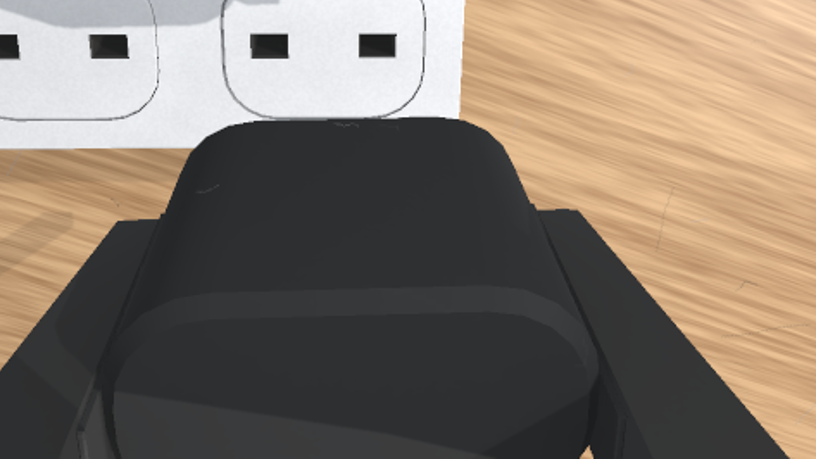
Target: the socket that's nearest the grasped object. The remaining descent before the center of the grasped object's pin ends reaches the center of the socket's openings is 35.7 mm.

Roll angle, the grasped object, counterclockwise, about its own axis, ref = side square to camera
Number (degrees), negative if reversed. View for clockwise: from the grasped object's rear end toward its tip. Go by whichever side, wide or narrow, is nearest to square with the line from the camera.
0.0

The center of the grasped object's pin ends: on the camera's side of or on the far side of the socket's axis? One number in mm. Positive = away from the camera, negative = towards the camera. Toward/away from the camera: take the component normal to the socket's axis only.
-1.2

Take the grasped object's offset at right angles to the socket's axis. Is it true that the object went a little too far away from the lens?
No

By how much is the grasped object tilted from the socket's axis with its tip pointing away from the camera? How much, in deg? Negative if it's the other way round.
1.3
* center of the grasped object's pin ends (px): (346, 128)
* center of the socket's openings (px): (323, 45)
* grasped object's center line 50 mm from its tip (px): (352, 404)
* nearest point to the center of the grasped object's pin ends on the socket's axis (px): (318, 135)
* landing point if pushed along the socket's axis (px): (344, 40)
